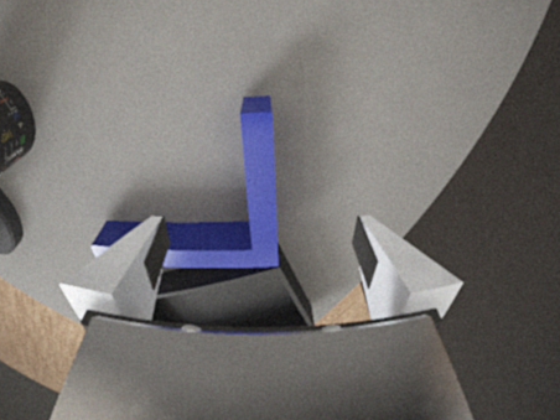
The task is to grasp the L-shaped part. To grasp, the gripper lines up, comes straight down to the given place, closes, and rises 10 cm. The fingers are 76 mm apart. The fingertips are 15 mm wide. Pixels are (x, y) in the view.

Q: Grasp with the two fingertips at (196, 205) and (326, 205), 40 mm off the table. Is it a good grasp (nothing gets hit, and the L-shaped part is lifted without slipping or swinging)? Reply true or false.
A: false
